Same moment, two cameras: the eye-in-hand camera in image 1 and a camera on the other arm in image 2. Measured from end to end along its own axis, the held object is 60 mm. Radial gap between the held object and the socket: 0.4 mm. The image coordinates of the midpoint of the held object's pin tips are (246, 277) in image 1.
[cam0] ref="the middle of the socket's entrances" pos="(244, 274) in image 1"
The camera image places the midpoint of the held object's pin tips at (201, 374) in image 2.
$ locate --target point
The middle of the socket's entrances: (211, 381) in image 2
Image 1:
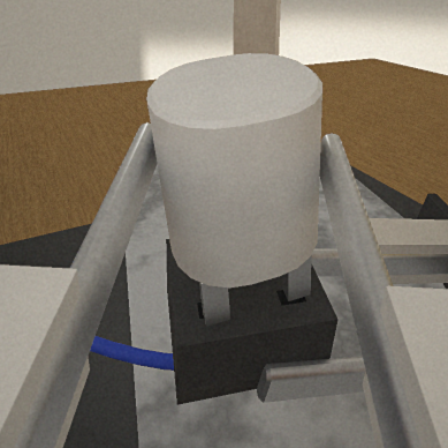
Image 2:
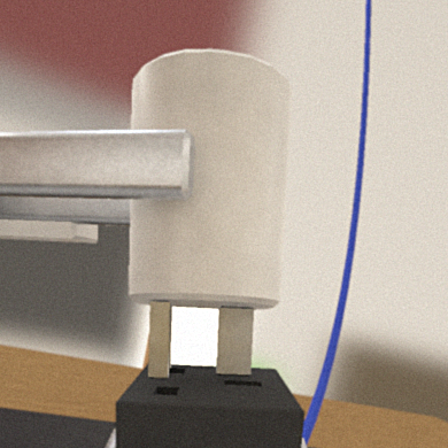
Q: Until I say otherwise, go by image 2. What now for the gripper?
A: Tilt the held object's rear end 6° towards the camera, pivoting on its tip. Roll it 4° clockwise, as seen from its rear end. Move the held object 2.5 mm right. Then push it straight in.
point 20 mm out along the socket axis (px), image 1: (248, 219)
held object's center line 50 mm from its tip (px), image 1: (237, 122)
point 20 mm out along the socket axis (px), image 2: (215, 296)
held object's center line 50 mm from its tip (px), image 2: (209, 150)
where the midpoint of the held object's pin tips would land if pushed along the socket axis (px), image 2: (201, 381)
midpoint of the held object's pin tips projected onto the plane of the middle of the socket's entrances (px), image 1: (246, 281)
